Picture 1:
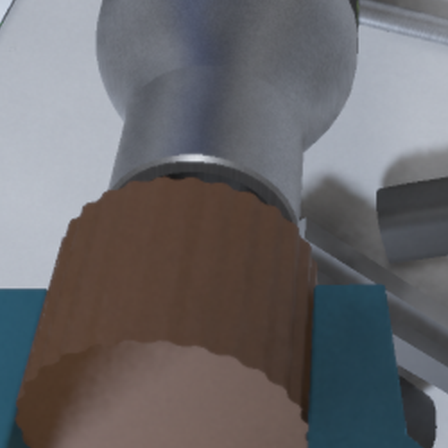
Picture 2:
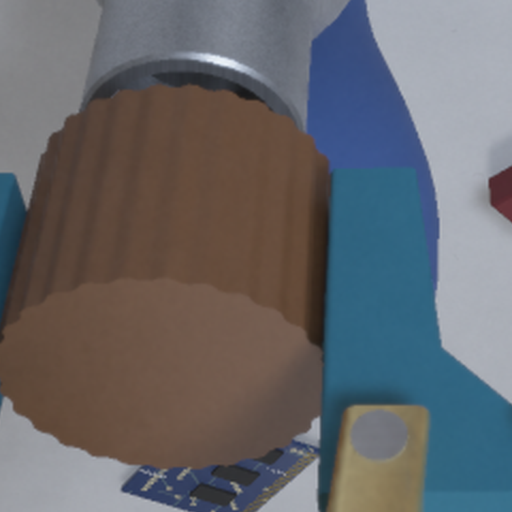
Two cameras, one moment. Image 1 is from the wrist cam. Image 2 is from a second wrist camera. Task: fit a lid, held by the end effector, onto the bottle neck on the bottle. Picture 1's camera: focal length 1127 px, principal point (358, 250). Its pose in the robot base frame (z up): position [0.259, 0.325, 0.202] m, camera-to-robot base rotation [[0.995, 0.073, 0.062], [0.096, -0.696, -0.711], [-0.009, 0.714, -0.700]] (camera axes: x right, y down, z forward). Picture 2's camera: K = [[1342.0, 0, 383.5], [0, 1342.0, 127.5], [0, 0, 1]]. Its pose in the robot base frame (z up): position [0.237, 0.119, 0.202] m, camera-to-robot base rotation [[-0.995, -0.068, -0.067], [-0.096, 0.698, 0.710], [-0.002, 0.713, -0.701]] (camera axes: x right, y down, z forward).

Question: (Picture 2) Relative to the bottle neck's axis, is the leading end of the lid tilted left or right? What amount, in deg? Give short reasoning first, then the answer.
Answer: Leading end at (189, 191)
20 mm back along its center line: (168, 350)
If it were straight, that would be at (166, 350)
The difference has a component of 1.1 px right
At about 10.78 px/mm, that's 1.1 / 10.78 = 0.1 mm
Its rear end leans asin(0.1 / 20) = 0° that way
Answer: 0°

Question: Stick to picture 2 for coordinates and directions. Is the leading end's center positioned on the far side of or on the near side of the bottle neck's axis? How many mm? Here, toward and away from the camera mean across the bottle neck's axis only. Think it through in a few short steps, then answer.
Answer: Picture 2: leading end at (189, 191), bottle neck at (191, 139)
Picture 1: leading end at (190, 272), bottle neck at (200, 231)
Let g be the gap along the axis, d the offset away from picture 2's camera, and s the offset to the right in picture 2
s ≈ 0.5 mm
In picture 2 it looks 5.4 mm out along the axis: 0.73 g + 0.69 d = 5.4
In picture 1 it looks 5.0 mm out along the axis: 0.71 g - 0.7 d + 0.01 s = 5.0
Solving: g = 7.2 mm, d = 0.2 mm
Answer: far side, 0.2 mm

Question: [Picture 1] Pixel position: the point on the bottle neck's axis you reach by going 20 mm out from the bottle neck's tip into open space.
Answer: (181, 356)

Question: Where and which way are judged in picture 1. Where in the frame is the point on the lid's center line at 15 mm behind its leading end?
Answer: (174, 370)

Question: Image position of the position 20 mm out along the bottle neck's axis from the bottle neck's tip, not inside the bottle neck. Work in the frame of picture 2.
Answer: (170, 286)

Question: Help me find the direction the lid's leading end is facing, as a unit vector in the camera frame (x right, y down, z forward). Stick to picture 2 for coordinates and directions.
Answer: [0.00, -0.71, 0.70]

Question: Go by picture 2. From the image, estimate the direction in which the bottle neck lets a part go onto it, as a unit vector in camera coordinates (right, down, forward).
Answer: [0.00, -0.71, 0.70]

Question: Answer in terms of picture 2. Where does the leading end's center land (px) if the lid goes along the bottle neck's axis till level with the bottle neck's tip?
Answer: (196, 141)

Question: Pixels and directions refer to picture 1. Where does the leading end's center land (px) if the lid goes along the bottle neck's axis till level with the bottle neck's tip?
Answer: (196, 229)
